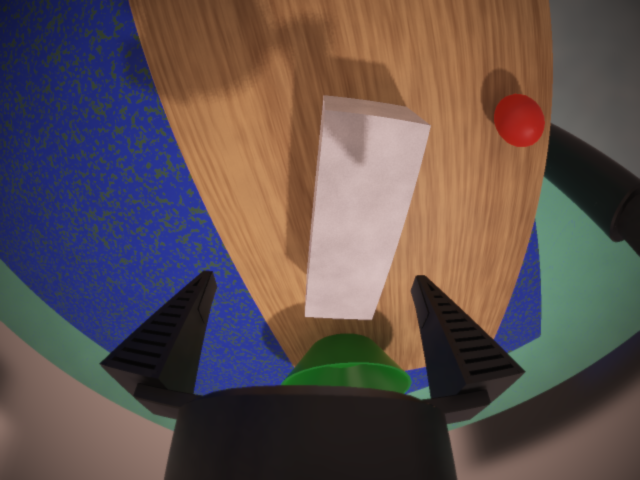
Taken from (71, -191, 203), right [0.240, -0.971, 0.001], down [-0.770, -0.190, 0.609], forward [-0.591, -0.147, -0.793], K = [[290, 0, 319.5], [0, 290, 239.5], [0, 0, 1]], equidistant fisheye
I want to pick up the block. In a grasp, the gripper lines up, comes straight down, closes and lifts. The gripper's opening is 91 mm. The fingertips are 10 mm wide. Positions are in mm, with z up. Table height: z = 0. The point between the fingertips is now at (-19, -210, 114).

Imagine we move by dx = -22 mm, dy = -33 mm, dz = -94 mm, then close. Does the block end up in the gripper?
Yes.

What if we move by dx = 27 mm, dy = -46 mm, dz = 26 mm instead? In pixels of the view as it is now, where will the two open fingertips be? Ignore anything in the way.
(329, 305) and (539, 296)

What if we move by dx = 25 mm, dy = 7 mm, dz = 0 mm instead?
(198, 234) and (422, 239)
